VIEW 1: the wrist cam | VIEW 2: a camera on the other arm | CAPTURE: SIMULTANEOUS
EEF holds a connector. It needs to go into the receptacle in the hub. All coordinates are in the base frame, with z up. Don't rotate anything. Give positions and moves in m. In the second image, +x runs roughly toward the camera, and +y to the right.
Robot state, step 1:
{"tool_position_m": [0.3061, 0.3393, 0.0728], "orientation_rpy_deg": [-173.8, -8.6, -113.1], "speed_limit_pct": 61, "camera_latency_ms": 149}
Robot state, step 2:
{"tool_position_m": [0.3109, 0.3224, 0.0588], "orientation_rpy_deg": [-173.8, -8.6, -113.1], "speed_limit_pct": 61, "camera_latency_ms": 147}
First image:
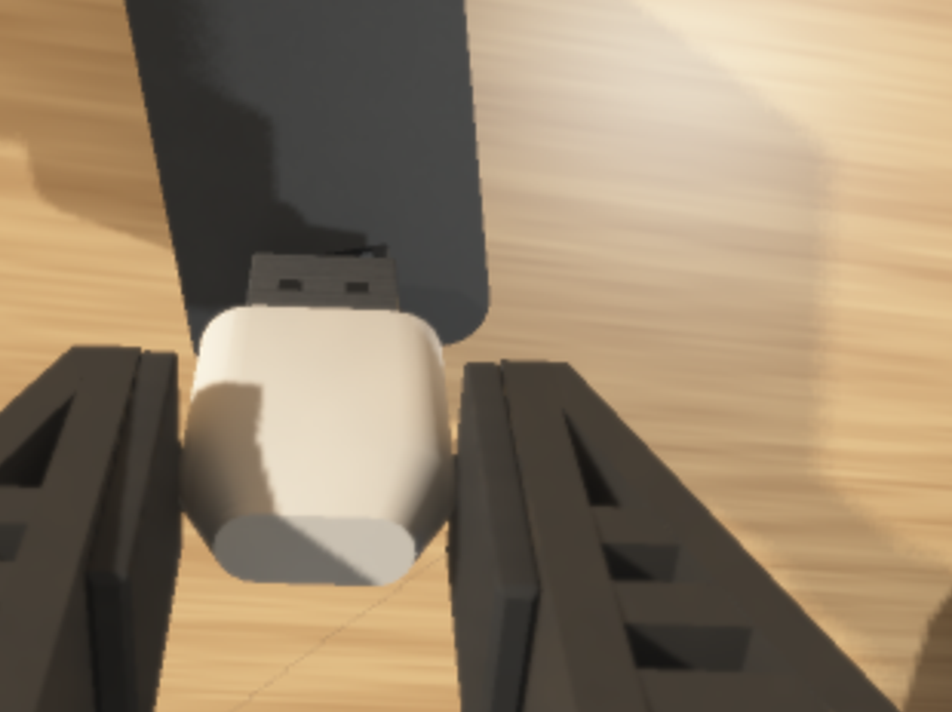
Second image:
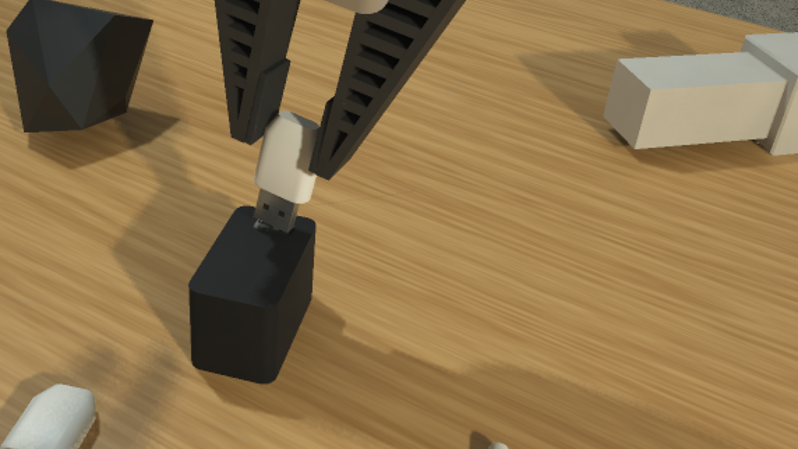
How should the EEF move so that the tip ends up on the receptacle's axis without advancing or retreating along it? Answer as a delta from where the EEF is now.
[-0.0013, 0.0004, 0.0000]
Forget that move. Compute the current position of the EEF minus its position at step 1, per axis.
[0.0048, -0.0169, -0.0140]
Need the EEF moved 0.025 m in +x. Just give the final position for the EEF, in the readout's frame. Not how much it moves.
[0.3359, 0.3224, 0.0588]
